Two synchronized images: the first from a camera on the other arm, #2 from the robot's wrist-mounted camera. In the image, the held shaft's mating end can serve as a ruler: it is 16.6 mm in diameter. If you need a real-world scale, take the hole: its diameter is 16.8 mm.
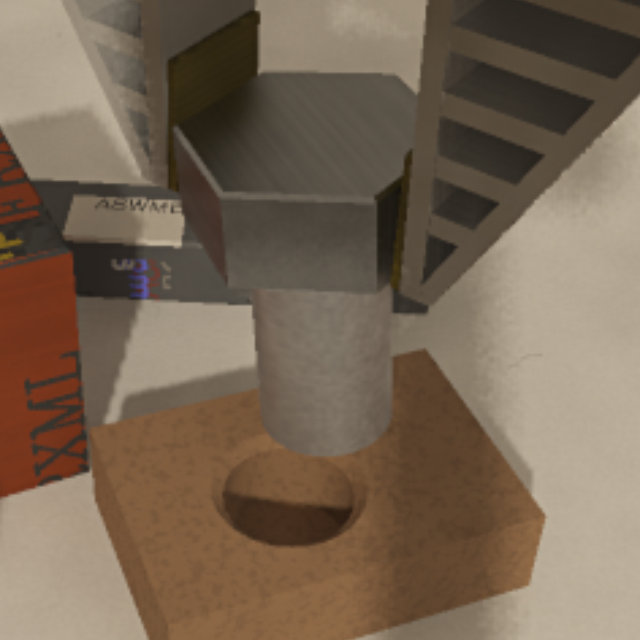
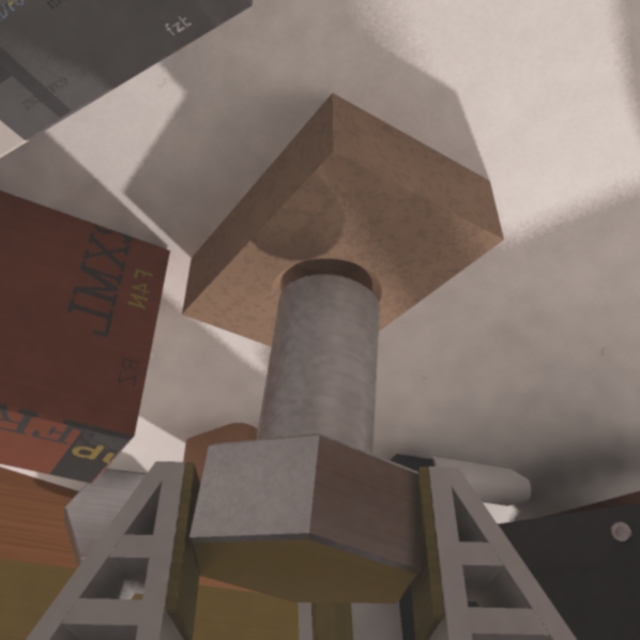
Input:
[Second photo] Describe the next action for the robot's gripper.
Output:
Tilt the held shaft's tail end 5.5° to the right, pivoting on its tip. Shift the held shaft 1 mm to the left and 7 mm away from the viewer. Then slide it straight in.
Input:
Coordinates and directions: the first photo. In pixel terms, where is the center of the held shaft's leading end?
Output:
(326, 417)
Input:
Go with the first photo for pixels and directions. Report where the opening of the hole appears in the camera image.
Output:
(289, 486)
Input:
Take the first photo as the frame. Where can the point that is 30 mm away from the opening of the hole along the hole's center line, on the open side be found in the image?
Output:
(300, 303)
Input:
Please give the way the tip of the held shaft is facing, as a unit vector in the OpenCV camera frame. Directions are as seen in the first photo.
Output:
[0.05, 0.79, 0.61]
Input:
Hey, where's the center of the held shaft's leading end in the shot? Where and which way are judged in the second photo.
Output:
(329, 300)
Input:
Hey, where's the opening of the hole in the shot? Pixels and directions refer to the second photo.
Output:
(326, 293)
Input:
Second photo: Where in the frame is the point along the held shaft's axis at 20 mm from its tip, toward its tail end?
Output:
(317, 413)
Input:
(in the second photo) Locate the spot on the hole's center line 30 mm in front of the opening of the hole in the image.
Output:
(327, 454)
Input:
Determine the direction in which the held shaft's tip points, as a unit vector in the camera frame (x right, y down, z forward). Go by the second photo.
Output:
[0.12, -0.75, 0.65]
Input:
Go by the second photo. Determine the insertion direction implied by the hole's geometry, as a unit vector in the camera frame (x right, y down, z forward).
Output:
[0.02, -0.74, 0.67]
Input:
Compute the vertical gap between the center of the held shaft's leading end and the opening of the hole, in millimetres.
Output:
7
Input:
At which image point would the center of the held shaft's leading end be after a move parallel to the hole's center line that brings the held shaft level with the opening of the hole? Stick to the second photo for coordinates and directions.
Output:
(329, 268)
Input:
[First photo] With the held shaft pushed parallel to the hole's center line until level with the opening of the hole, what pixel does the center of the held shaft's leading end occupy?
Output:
(323, 455)
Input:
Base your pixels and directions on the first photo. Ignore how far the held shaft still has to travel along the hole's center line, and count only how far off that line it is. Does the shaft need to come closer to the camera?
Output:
Yes.
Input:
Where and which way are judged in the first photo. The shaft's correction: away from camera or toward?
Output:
Toward the camera.
